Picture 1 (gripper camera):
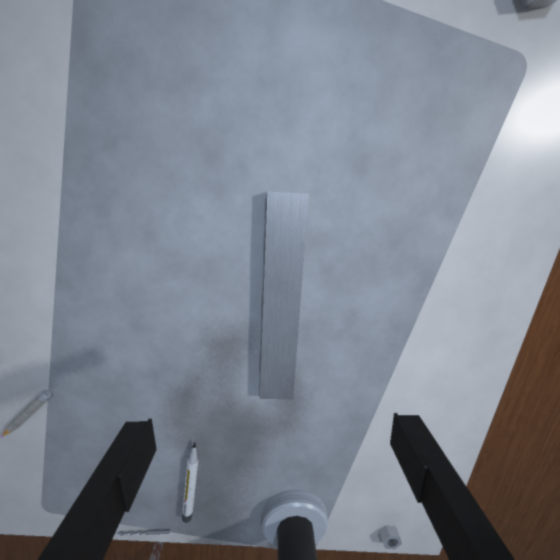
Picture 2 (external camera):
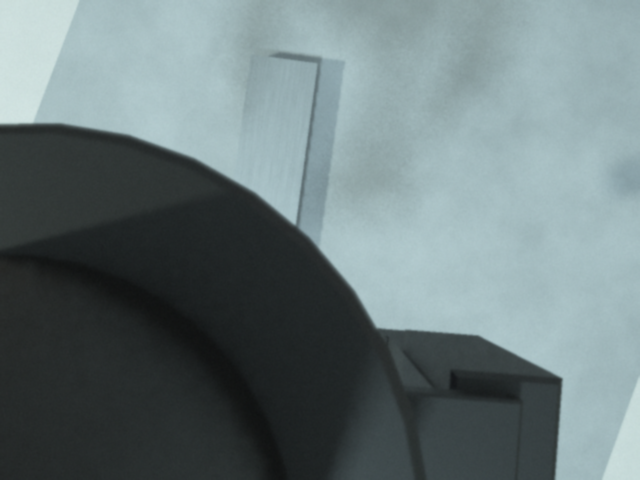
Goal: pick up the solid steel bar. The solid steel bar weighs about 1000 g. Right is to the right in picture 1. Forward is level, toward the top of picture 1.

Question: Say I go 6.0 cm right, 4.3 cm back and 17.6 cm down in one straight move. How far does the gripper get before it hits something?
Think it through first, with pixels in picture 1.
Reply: Path of the gripper's tip: (274, 431) to (332, 328)
Height above the table: 20.6 cm to 2.9 cm
Nothing is in the way.
Answer: All the way
